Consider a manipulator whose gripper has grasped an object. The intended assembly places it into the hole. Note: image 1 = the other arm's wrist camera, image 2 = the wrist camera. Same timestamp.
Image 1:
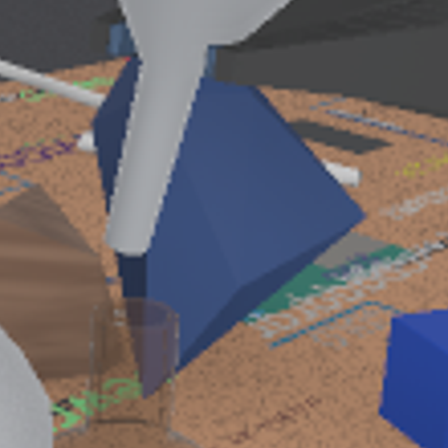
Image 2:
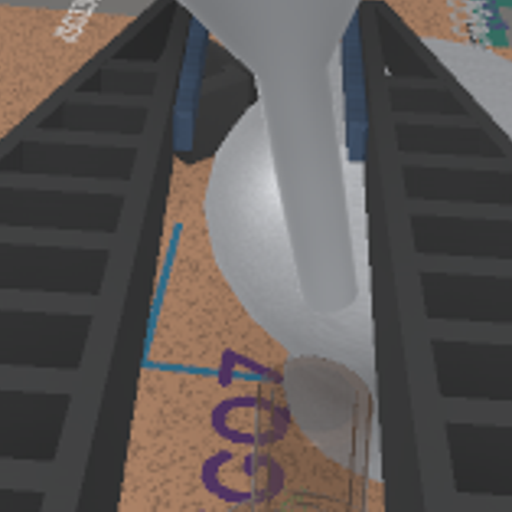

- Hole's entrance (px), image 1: (136, 313)
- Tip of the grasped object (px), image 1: (125, 243)
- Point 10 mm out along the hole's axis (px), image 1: (139, 264)
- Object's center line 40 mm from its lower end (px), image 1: (177, 43)
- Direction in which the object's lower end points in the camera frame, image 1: [-0.22, 0.85, 0.48]
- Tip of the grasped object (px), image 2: (329, 291)
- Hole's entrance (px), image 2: (314, 397)
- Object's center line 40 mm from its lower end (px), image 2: (286, 32)
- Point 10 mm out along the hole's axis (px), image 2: (318, 334)
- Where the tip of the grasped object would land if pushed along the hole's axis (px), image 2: (323, 382)
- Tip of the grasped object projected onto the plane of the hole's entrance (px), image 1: (121, 315)
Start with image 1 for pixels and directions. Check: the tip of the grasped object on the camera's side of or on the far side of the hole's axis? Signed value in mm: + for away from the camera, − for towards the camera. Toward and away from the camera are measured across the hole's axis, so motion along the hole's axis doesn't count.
-1.5
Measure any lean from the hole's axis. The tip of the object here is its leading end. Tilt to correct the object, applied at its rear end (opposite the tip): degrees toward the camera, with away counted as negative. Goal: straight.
-6°
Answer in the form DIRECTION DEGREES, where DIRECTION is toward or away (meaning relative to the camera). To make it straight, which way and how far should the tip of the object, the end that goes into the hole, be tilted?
toward 6
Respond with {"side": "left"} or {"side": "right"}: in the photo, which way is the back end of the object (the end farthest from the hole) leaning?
{"side": "right"}
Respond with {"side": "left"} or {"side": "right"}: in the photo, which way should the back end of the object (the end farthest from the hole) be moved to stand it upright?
{"side": "left"}
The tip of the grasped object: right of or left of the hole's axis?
Left
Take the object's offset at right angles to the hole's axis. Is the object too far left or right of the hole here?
left
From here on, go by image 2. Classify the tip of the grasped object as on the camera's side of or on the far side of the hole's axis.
Far side
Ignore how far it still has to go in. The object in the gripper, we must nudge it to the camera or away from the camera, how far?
To the camera, 2.9 mm.
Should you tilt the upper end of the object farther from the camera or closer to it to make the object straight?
farther
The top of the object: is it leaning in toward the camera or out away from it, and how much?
In toward the camera, 2 degrees
